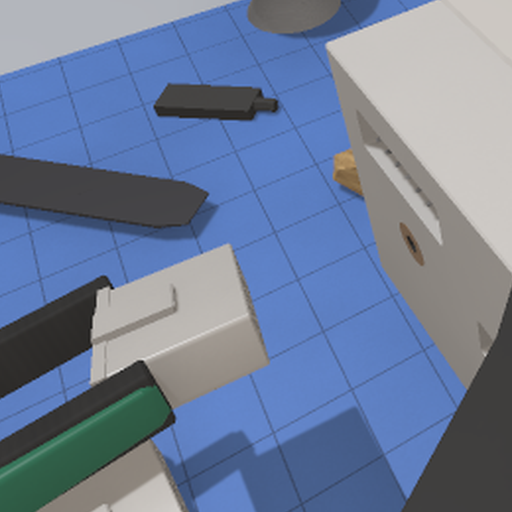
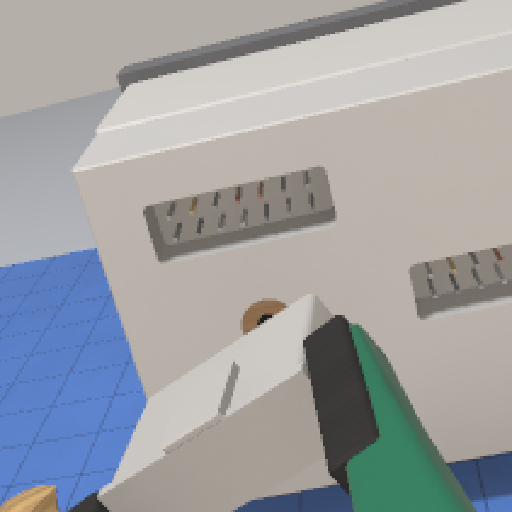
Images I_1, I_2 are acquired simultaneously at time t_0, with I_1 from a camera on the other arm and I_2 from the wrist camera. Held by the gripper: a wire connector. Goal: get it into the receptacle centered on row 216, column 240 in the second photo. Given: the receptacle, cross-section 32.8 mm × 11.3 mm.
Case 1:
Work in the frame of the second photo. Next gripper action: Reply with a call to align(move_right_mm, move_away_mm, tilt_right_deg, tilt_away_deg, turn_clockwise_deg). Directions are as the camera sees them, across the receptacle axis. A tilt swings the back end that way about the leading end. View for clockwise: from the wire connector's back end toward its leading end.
align(-3.6, -13.3, 6, -2, 25)
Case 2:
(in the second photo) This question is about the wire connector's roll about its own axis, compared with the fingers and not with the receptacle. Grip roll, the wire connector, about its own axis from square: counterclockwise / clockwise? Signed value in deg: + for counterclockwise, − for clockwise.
-0.3
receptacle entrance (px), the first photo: (397, 174)
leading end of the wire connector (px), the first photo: (248, 298)
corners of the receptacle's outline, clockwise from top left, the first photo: (354, 105), (436, 208), (443, 248), (364, 145)
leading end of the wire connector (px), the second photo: (248, 373)
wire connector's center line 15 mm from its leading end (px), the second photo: (233, 429)
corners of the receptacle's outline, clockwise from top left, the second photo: (141, 207), (324, 165), (338, 225), (159, 265)
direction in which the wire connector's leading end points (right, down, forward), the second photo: [0.14, -0.39, 0.91]
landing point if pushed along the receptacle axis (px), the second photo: (254, 287)
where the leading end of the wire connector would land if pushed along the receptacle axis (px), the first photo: (404, 217)
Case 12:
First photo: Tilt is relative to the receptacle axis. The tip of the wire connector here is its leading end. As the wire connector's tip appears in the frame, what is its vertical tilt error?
Tip tilted down
